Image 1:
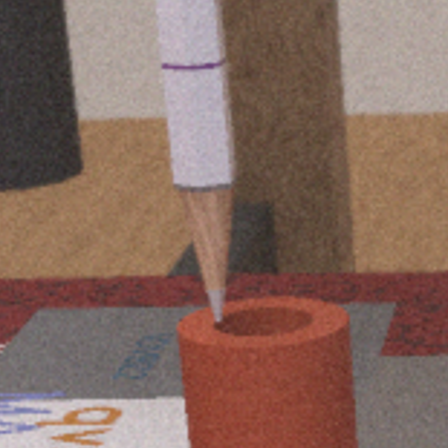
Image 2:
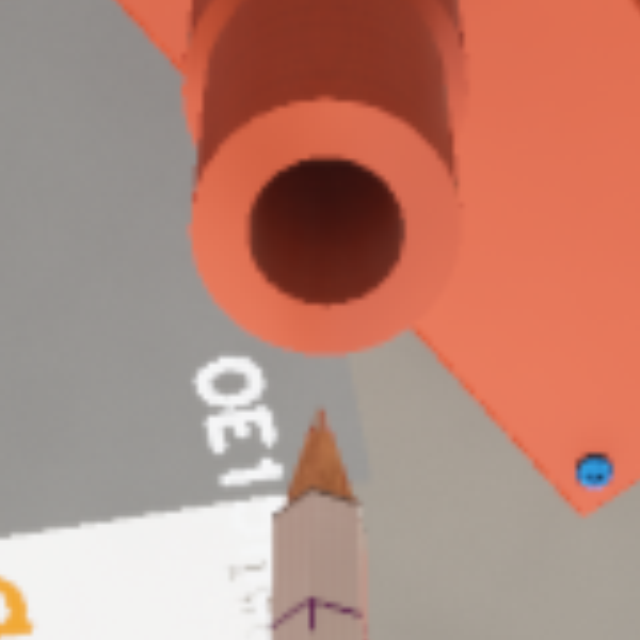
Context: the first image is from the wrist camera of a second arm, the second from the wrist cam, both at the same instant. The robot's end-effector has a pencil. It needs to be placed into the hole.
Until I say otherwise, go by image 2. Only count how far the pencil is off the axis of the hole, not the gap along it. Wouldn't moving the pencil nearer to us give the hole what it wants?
Yes
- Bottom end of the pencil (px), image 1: [218, 320]
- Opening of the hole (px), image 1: [263, 321]
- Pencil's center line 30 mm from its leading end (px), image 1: [195, 73]
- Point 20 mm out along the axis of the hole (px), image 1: [250, 168]
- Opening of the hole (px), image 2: [326, 233]
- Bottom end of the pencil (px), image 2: [319, 413]
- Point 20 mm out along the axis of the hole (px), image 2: [326, 359]
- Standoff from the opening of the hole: 4.4 mm
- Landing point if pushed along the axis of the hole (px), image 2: [319, 386]
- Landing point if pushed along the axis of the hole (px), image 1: [222, 354]
